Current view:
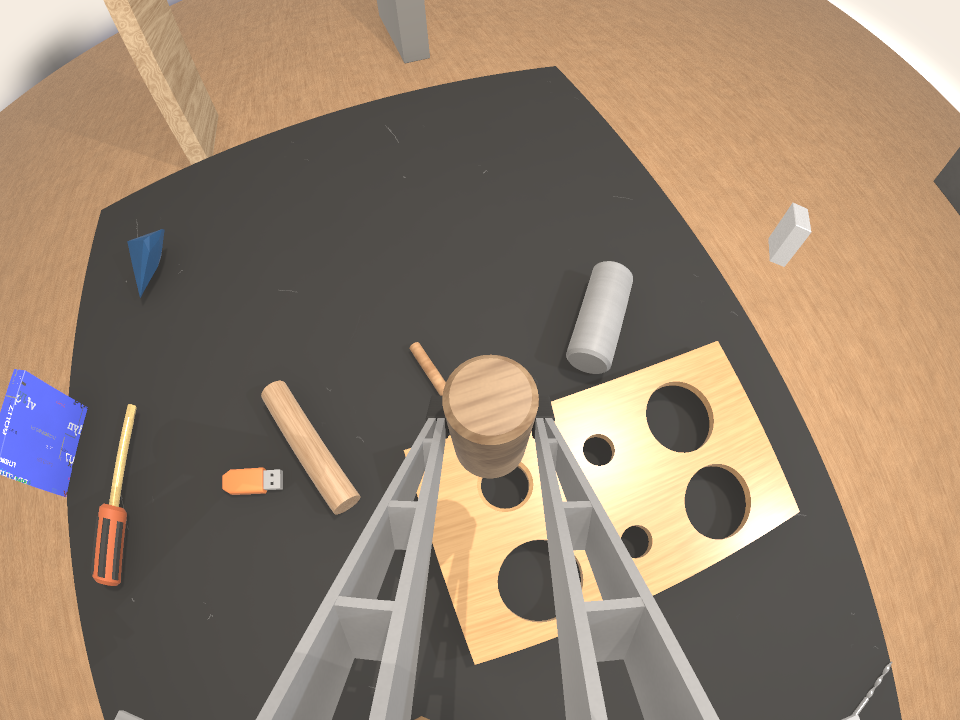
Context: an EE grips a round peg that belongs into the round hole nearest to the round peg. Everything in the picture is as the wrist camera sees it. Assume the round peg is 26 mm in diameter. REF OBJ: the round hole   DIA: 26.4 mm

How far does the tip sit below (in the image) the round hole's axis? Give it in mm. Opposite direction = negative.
-0.4
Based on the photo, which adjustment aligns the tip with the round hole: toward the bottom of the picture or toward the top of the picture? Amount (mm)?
0.4 mm down
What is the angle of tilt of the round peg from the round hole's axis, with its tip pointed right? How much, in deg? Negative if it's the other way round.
0
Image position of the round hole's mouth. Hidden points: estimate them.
(505,484)
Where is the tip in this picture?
(490,444)
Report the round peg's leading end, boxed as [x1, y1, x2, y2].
[460, 416, 519, 474]
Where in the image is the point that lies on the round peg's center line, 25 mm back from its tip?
(490,425)
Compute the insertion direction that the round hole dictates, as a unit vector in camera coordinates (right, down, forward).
[0.02, 0.43, 0.90]
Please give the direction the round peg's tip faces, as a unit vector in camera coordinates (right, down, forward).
[0.02, 0.43, 0.90]
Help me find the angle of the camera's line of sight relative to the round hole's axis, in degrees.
10
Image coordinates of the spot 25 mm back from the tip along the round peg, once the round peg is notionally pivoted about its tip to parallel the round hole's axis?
(490,425)
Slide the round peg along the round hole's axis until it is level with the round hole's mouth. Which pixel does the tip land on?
(489,483)
